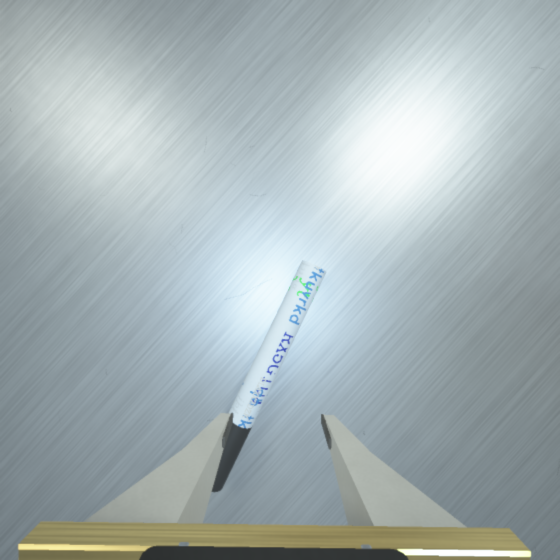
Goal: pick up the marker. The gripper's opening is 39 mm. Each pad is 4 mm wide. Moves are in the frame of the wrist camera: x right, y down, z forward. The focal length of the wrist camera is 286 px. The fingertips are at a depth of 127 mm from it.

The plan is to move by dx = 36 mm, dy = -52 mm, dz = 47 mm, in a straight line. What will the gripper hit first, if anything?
The marker
